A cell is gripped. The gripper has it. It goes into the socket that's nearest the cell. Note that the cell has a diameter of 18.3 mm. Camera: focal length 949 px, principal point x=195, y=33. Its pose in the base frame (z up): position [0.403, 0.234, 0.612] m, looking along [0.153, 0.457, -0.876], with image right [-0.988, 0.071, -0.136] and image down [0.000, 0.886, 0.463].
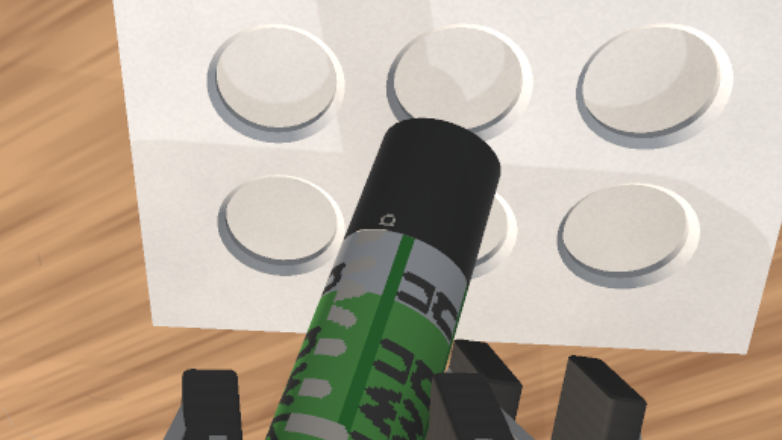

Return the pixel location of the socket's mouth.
x=458, y=87
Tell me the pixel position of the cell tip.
x=441, y=156
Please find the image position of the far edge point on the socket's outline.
x=467, y=138
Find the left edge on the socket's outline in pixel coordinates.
x=395, y=97
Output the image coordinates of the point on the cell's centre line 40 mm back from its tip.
x=361, y=391
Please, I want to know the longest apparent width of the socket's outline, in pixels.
130 px
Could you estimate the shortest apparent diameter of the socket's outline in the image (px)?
107 px
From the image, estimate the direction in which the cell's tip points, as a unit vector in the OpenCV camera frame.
[0.41, -0.68, 0.60]
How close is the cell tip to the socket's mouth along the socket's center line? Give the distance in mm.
12.3 mm
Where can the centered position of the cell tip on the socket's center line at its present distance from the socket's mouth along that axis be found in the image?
x=467, y=128
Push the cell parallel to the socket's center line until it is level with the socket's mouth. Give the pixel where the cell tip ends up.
x=434, y=113
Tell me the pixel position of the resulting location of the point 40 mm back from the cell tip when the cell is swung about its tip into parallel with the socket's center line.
x=471, y=352
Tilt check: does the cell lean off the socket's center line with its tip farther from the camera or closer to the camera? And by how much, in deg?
Closer, 14.3°
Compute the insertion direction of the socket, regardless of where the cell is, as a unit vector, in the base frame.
[0.00, 0.00, -1.00]
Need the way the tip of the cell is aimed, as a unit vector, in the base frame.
[-0.32, -0.30, -0.90]
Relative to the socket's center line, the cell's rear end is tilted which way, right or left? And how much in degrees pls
Left, 21.7°
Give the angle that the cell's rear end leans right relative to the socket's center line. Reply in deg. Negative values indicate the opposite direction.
-21.7
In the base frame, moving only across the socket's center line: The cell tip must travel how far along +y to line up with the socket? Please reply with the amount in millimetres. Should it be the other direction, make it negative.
-5.2
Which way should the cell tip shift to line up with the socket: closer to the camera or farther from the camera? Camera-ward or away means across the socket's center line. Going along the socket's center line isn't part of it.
Closer
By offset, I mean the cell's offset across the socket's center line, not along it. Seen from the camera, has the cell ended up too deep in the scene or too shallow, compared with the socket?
Too deep
